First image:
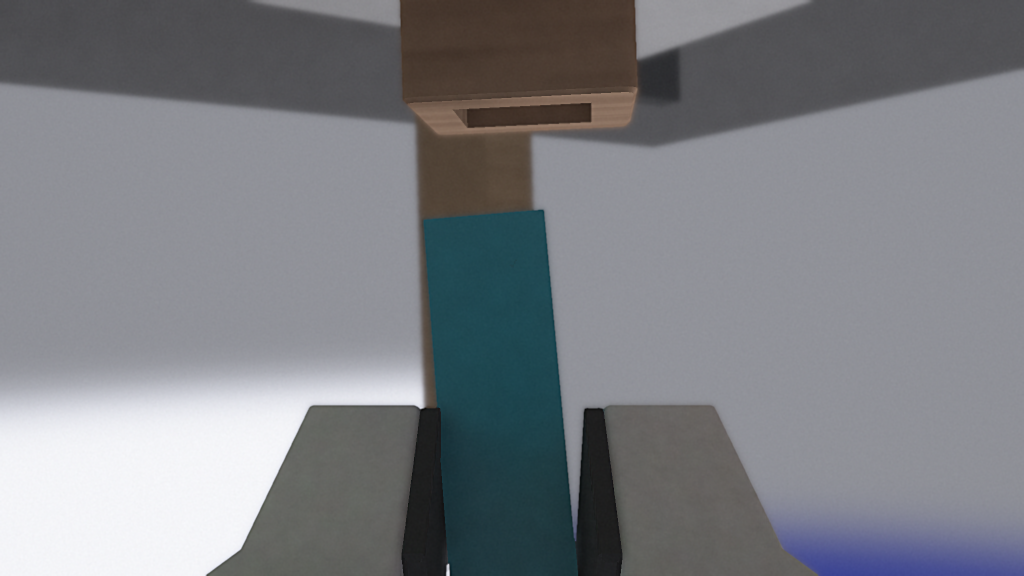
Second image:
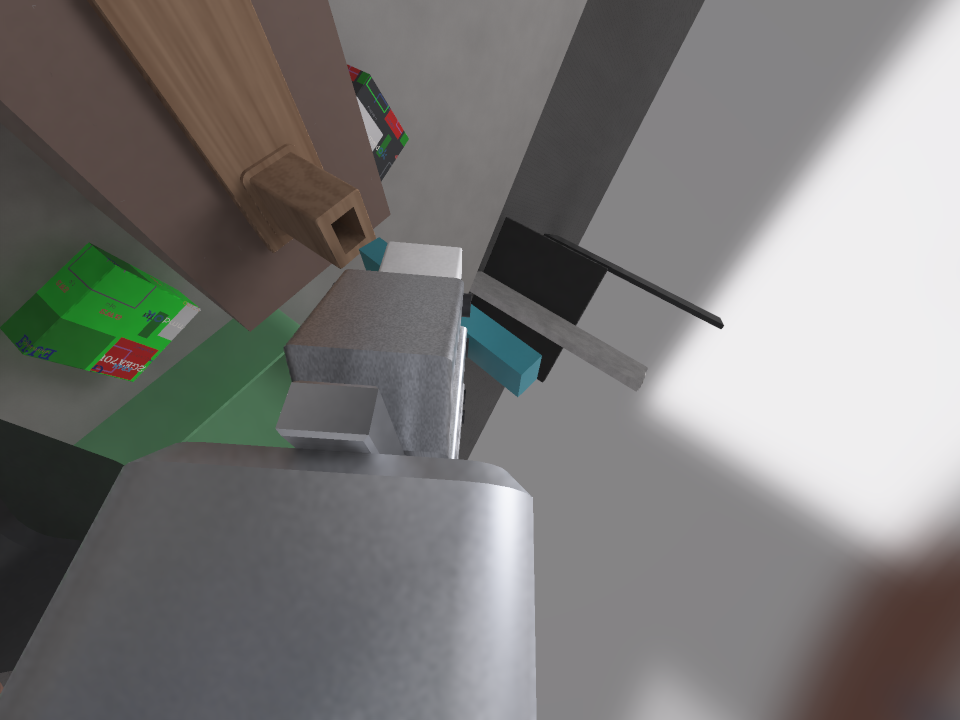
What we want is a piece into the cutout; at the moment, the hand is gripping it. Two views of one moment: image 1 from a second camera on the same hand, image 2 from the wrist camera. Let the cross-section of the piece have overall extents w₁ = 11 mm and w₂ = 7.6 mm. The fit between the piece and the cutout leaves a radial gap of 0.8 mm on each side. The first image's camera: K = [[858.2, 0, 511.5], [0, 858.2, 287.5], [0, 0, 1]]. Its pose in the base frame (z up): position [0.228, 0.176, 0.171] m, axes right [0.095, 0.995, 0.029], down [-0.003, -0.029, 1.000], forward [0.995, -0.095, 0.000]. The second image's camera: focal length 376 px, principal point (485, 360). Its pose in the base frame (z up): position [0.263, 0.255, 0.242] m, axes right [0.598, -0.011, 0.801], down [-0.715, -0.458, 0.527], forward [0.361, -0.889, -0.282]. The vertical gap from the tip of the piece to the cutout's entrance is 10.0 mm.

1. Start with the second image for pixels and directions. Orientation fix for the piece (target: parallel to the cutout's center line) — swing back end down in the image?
No

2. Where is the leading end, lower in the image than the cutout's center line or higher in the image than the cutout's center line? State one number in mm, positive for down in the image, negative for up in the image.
2.8

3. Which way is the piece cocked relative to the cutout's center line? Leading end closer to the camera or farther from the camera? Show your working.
If it were straight, the piece would be seen about 52° from end-on
It's seen about 46° from end-on
Its back end leans 52 - 46 = 6° closer to the camera, so its leading end points farther from the camera
So: Farther

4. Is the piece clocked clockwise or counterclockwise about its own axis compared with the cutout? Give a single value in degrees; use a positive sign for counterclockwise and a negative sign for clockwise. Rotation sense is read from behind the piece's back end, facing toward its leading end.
-5

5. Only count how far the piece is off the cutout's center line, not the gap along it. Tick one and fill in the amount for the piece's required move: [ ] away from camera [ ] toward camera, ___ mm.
Toward camera, 3.1 mm

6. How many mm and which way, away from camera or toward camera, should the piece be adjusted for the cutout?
3.1 mm toward the camera.

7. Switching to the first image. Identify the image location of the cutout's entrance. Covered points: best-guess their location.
(525, 116)

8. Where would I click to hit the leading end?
(485, 222)

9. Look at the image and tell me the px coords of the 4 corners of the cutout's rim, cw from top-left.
(452, 109), (591, 102), (591, 122), (467, 128)

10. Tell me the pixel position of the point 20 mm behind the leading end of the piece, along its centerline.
(503, 436)

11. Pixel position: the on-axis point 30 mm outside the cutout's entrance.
(534, 431)

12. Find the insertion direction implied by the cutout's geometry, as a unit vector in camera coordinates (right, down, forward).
[-0.03, -1.00, 0.00]

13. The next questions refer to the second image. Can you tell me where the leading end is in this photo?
(373, 257)

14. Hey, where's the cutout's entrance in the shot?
(349, 231)

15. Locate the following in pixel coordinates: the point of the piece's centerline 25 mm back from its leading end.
(426, 298)

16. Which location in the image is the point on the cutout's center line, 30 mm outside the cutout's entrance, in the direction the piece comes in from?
(422, 276)

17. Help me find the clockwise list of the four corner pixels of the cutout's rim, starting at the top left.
(330, 224), (353, 206), (365, 237), (345, 254)

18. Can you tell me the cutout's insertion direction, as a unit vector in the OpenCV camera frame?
[-0.80, -0.53, 0.28]

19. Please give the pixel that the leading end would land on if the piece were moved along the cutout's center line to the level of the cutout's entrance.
(351, 243)

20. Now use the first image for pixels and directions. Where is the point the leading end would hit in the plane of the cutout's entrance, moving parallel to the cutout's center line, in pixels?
(482, 115)

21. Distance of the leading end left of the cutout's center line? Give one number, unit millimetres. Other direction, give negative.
4.1
